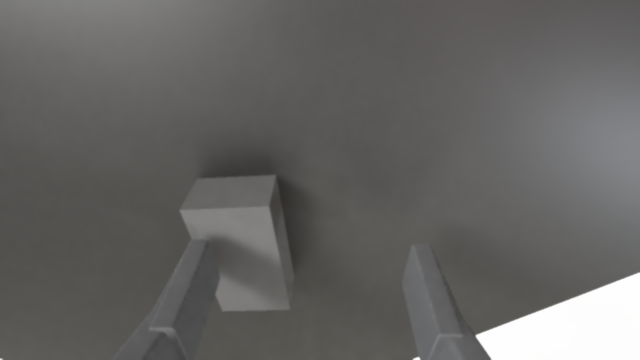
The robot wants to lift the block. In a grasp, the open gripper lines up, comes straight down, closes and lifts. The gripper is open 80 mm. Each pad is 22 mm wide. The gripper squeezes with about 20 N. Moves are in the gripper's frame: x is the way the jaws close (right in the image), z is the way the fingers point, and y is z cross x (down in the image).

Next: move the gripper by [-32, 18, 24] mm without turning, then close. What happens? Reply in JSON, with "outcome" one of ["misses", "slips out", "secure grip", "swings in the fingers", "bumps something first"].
{"outcome": "secure grip"}
